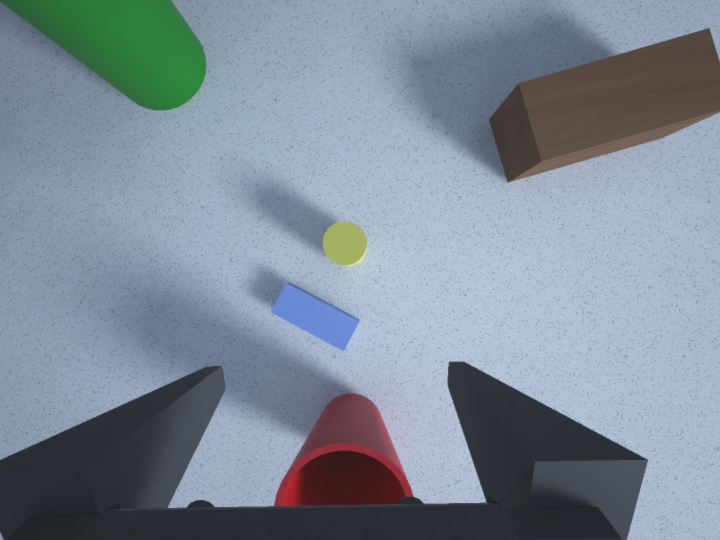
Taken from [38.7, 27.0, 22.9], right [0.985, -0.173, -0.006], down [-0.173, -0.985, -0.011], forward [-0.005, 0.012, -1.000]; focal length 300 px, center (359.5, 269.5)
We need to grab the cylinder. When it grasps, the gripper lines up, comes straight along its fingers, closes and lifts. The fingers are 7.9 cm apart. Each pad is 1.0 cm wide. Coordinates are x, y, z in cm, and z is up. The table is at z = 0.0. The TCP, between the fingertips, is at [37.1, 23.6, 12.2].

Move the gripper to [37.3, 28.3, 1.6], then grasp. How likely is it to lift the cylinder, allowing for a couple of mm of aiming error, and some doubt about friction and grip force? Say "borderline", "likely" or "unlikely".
borderline

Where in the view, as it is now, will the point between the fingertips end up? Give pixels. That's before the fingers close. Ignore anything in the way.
[339, 259]

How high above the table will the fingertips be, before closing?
1.6 cm

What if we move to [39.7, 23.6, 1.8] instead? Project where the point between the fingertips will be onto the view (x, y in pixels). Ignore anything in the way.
[384, 318]

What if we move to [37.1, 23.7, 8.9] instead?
[341, 350]
